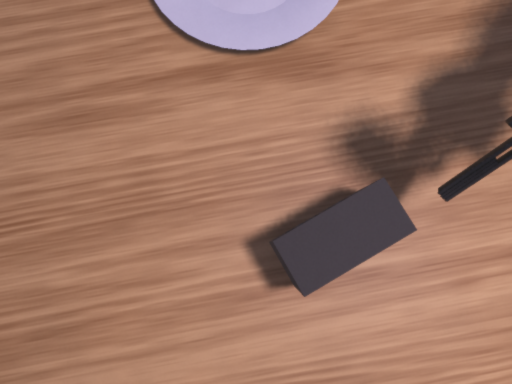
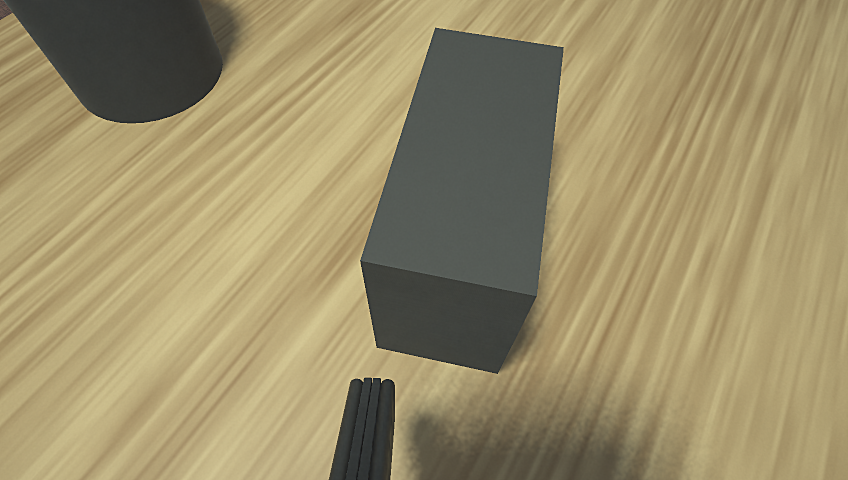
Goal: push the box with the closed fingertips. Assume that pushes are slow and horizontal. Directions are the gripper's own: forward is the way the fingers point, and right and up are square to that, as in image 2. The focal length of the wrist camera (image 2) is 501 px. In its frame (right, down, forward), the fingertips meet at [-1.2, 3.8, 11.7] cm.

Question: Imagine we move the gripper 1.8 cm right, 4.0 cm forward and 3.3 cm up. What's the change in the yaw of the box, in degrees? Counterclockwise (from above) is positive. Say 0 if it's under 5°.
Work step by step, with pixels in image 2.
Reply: The push goes from [372, 401] to [447, 216].
In image 2, it goes mostly up.
The center of mass is at [466, 202]. Projected to the push's height, it's at [475, 147].
The push's line passes through the center of mass.
Pushing up, through the center of mass, slides it with almost no turn.
Answer: 0
